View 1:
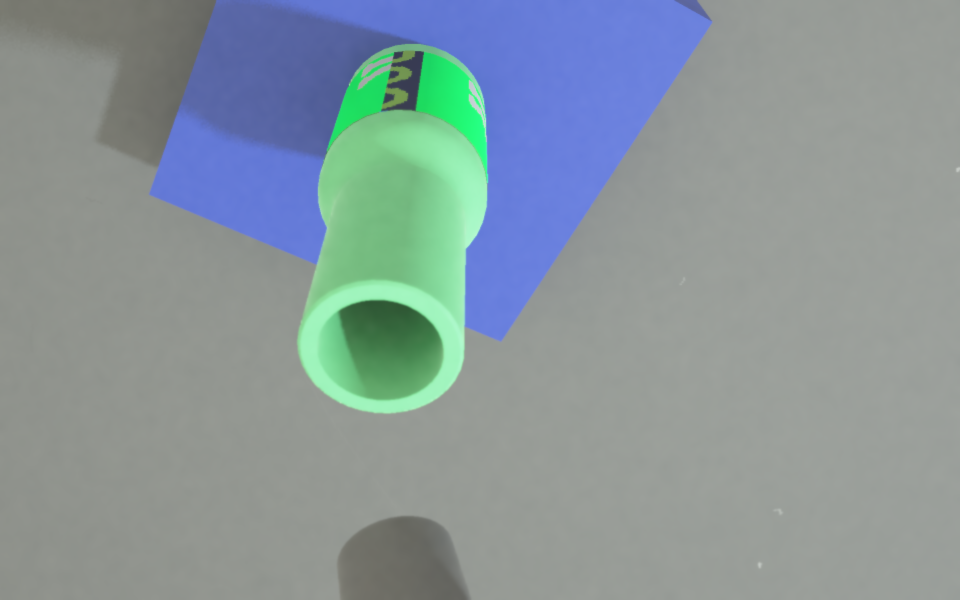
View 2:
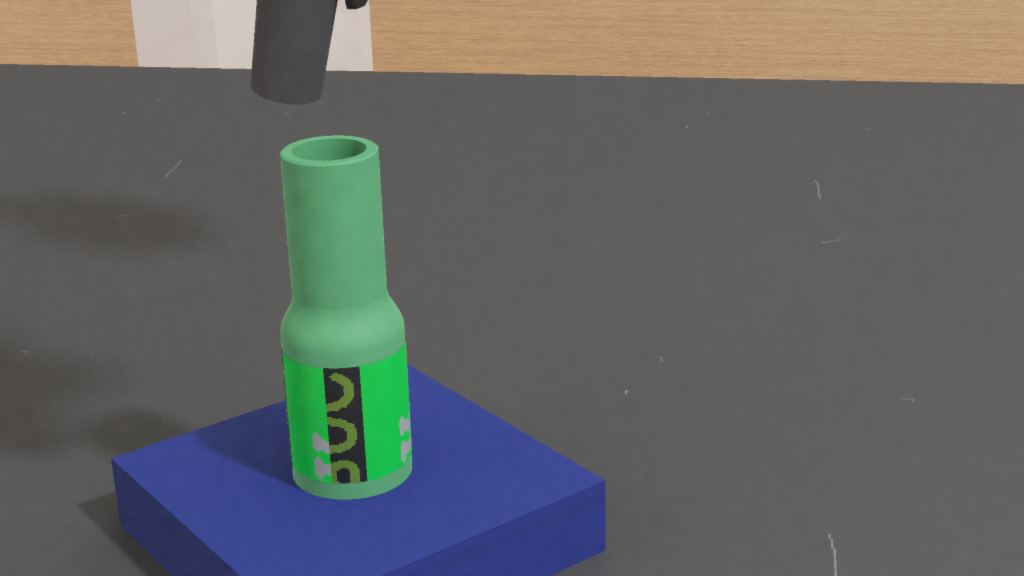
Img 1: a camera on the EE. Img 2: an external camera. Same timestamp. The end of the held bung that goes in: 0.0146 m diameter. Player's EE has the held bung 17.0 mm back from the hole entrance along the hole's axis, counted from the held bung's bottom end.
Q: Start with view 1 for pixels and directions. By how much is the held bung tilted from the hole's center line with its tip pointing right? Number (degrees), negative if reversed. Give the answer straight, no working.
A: -13.7

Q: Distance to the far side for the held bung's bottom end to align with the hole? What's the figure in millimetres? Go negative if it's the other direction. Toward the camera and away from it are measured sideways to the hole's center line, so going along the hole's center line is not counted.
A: -16.4

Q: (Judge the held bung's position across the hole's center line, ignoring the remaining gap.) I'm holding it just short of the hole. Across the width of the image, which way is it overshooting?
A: To the right.

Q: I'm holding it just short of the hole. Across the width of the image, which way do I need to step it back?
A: To the left.
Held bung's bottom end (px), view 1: (395,557)
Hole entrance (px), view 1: (380,351)
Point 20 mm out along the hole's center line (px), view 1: (363,470)
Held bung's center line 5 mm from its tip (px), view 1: (403,592)
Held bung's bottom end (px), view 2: (286,89)
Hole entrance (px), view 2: (329,149)
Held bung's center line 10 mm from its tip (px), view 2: (292,40)
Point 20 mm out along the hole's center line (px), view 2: (322,53)
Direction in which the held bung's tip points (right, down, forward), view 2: [-0.18, 0.86, 0.48]
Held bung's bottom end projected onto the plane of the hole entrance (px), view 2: (293,174)
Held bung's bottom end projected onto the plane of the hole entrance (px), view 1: (405,454)
